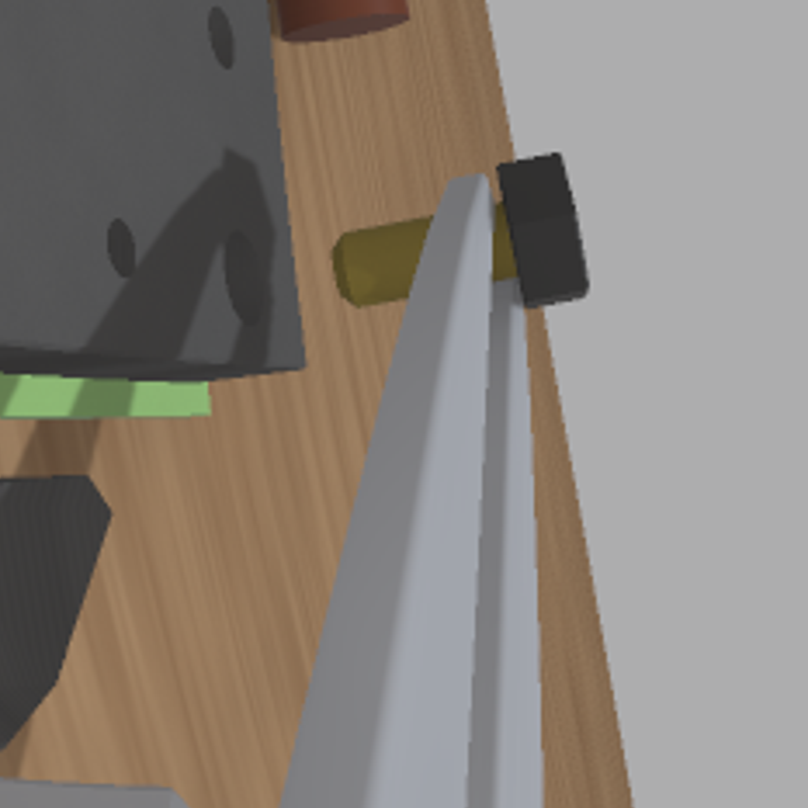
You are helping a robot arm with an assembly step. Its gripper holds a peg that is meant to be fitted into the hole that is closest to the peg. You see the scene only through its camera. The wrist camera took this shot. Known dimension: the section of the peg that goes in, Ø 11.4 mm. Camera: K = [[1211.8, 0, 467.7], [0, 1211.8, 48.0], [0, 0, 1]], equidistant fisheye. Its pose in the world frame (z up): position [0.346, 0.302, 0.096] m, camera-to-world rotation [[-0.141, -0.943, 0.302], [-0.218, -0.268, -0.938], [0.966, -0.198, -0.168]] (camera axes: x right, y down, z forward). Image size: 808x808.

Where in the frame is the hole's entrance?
(244, 278)
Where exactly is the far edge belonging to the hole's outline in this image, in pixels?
(261, 276)
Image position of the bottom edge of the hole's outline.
(252, 326)
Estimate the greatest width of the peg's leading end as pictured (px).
50
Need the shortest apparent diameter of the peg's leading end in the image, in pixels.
7
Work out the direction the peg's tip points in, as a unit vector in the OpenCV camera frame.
[-0.98, 0.20, 0.00]
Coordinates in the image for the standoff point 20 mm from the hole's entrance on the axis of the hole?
(369, 258)
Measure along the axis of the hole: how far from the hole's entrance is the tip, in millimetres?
15 mm
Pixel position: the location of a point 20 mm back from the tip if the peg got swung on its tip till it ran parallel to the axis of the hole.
(468, 251)
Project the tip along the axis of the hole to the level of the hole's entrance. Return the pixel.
(244, 287)
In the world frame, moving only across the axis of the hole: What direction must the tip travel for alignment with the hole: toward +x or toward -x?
+x
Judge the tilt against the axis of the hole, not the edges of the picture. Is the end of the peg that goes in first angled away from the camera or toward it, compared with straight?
toward
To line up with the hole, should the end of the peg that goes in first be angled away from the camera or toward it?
away
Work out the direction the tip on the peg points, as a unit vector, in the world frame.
[-0.05, 0.16, -0.99]
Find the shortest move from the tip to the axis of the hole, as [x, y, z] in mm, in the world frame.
[1.4, -0.3, 0.0]
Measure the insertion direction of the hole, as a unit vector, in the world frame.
[0.00, 0.00, -1.00]
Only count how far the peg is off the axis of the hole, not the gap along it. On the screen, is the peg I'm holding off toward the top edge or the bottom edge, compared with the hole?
bottom
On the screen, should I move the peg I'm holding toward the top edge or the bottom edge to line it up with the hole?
top
